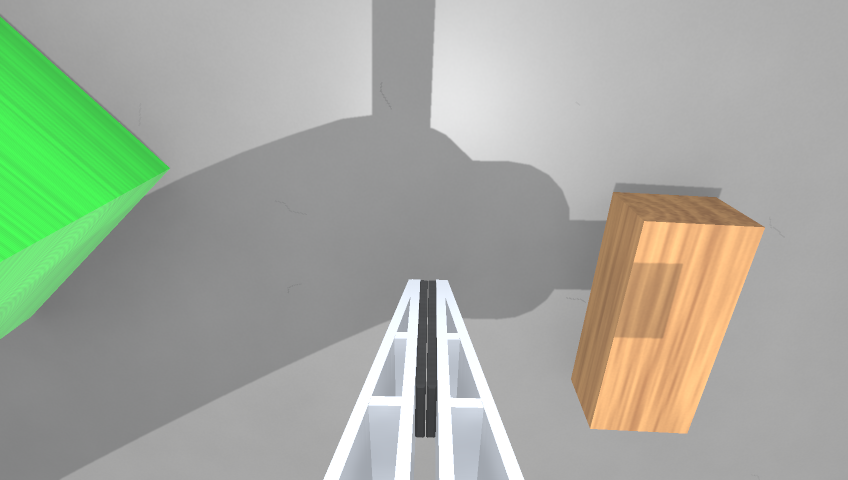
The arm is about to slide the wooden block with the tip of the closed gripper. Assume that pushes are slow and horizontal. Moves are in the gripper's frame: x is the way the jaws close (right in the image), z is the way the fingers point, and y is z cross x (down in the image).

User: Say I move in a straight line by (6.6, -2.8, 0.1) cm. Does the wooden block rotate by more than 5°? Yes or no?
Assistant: Yes

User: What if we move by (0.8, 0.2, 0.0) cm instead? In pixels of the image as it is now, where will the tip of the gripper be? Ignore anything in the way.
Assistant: (453, 308)

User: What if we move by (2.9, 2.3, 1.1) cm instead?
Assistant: (511, 342)

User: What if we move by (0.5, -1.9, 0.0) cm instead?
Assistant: (445, 248)
